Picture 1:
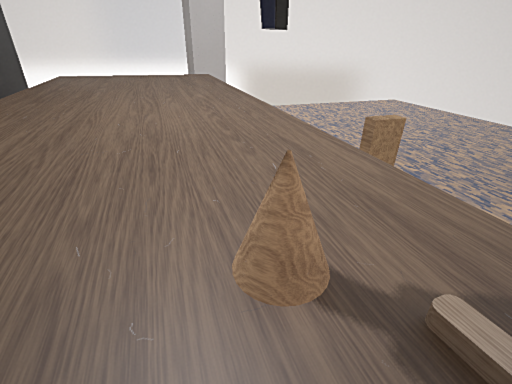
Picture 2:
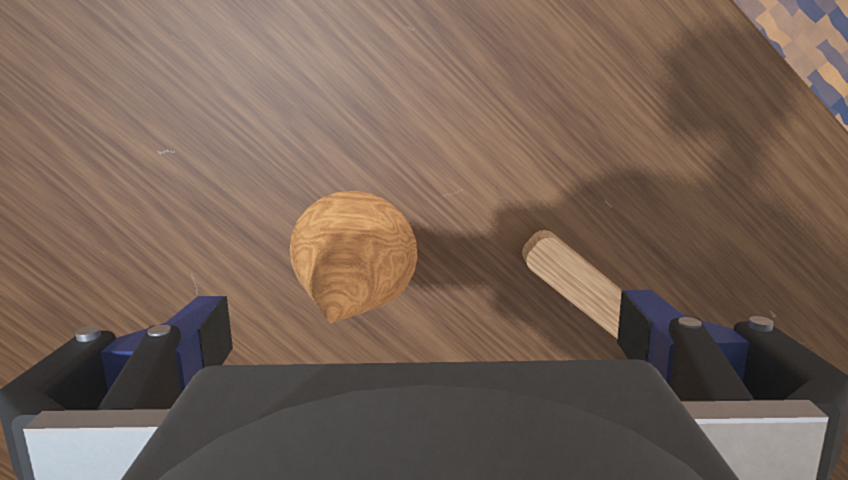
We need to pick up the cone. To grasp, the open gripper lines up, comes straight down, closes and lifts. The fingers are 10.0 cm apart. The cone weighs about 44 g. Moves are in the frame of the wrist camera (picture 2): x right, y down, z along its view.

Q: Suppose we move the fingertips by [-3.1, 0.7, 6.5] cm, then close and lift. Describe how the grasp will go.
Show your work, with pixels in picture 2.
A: Open fingertips: [202, 317] and [476, 313]
Their height above the table: 6.8 cm
Way in: clear.
The fingers overlap it by 0.8 cm from their tips.
Width at the pads: 0.7 cm
Once gripped, the pads press on it about 20° from head-on.
Weight: about 44 g
Center of mass: [348, 267], 0.0 cm horizontally from the middle of where it's gripped
The pads can hold that.
Answer: It's held firmly, and lifts cleanly.

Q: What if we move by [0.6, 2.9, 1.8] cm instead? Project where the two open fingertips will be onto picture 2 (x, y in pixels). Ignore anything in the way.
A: [272, 415] and [620, 410]

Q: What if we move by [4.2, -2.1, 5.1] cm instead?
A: [399, 239] and [693, 235]

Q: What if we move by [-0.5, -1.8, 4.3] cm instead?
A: [257, 250] and [562, 245]
